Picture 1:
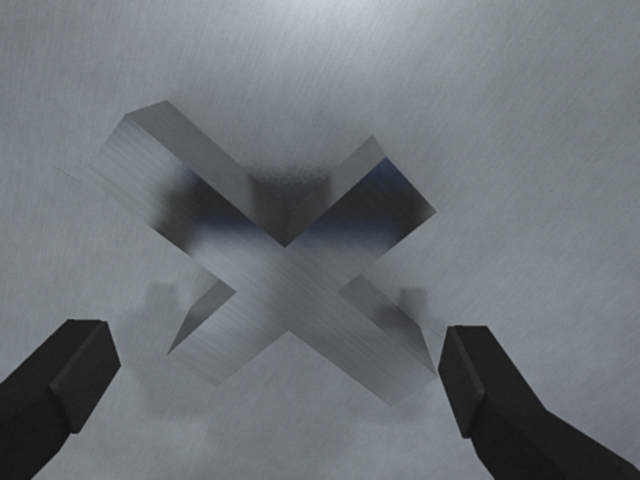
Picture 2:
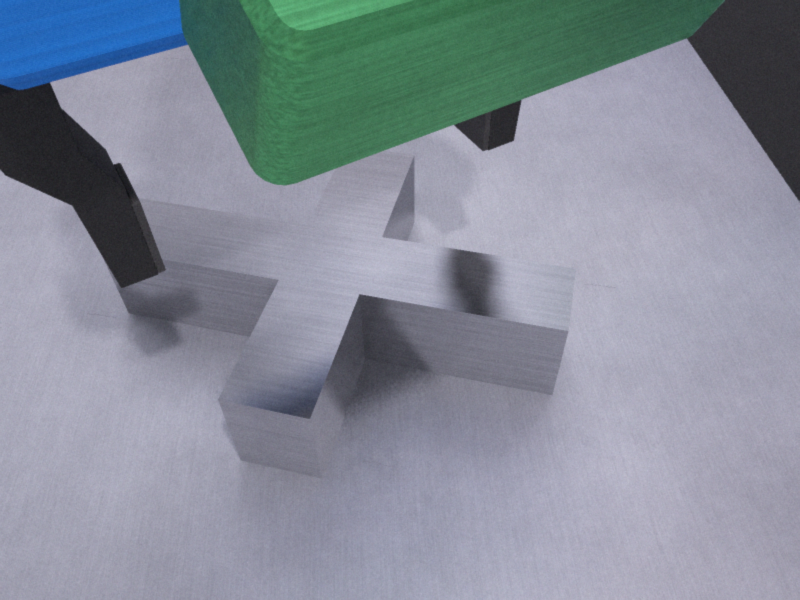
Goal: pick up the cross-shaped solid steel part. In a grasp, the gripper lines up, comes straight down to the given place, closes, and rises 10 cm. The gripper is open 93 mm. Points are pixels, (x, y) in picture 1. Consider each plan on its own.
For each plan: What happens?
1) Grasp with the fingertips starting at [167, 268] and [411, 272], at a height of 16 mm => It's held firmly, and lifts cleanly.
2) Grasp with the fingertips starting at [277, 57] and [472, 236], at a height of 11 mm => It swings in the fingers, since they grip too far from its center of mass.
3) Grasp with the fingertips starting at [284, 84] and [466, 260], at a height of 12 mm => It swings in the fingers, since they grip too far from its center of mass.
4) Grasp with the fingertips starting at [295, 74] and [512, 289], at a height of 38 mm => The fingers miss it, and close on air.
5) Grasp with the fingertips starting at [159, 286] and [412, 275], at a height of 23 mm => It's held firmly, and lifts cleanly.
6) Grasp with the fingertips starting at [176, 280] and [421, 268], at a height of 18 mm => It's held firmly, and lifts cleanly.
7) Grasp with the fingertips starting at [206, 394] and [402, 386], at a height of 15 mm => A finger catches its edge, and pushes it aside.
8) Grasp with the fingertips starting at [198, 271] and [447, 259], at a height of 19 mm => It's held firmly, and lifts cleanly.
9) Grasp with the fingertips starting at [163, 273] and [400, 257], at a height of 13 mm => It's held firmly, and lifts cleanly.
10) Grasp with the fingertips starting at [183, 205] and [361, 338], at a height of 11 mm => A finger hits the cross-shaped solid steel part on the way in.
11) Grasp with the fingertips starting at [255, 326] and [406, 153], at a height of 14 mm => A finger hits the cross-shaped solid steel part on the way in.
